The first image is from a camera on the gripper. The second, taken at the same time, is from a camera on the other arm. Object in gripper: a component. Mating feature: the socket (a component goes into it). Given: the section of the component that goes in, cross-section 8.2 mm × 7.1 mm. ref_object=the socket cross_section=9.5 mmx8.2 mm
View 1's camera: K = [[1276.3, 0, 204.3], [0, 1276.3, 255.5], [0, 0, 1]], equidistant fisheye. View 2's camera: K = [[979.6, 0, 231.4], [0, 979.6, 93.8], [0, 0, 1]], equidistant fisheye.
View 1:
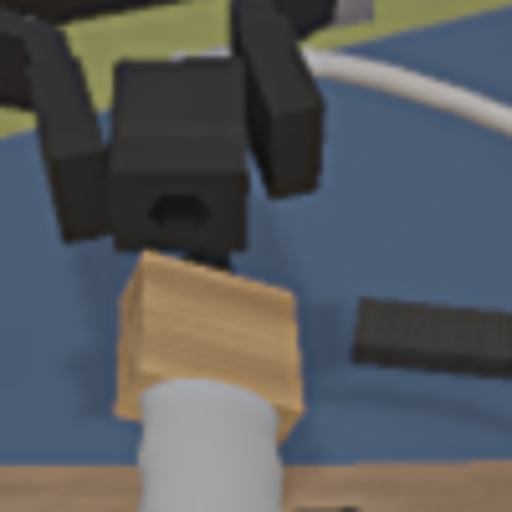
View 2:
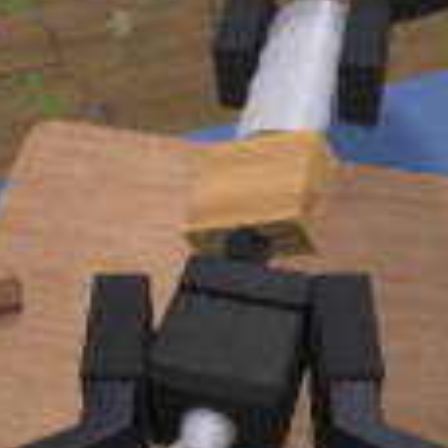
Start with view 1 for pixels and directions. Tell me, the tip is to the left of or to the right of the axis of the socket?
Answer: Right
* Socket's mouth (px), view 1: (179, 214)
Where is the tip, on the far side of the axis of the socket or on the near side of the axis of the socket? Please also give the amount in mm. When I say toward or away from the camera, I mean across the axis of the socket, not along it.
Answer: Far side, 0.8 mm
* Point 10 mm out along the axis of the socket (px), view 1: (178, 271)
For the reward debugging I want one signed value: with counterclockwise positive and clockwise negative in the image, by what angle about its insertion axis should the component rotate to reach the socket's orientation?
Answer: 23°
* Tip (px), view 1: (206, 266)
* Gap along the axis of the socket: 8.6 mm
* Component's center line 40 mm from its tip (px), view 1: (212, 505)
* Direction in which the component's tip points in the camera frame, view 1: [-0.02, -0.68, 0.74]
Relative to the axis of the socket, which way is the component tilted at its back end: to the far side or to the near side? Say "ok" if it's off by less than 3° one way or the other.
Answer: Near side
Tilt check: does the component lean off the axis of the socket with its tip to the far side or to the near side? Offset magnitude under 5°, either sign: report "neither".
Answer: Far side
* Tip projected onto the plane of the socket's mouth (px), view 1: (206, 218)
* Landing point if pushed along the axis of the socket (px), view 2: (228, 306)
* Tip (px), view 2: (241, 269)
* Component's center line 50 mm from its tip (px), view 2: (299, 65)
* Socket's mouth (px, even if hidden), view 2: (251, 306)
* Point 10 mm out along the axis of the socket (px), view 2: (266, 263)
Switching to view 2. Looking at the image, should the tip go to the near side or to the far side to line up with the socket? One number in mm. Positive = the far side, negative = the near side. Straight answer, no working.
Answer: -1.7
